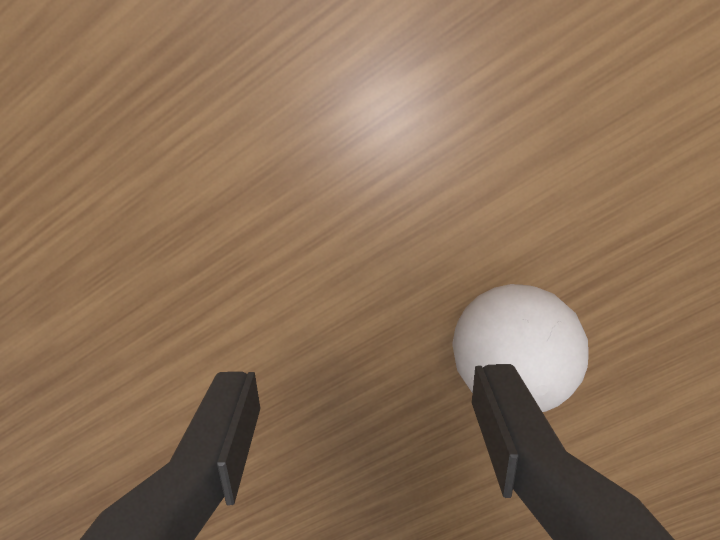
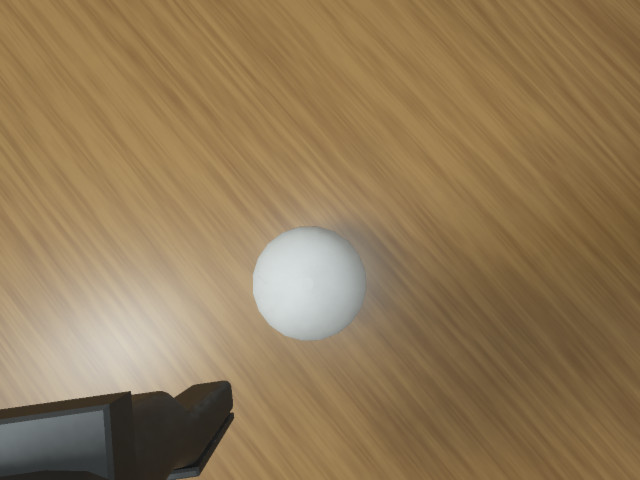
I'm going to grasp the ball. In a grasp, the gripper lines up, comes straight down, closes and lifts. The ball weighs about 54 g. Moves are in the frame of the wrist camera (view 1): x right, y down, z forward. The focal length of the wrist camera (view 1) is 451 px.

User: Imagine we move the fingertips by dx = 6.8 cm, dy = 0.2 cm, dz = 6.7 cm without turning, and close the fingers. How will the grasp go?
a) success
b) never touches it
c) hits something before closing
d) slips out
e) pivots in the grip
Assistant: a

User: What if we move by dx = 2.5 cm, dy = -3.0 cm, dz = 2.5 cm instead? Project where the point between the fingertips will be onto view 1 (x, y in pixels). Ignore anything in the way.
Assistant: [436, 278]

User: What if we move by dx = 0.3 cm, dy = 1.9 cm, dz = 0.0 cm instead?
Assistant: [376, 453]

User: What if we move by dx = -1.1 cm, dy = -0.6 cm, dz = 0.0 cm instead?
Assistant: [327, 364]

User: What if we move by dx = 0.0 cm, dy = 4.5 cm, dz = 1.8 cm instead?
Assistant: [364, 512]
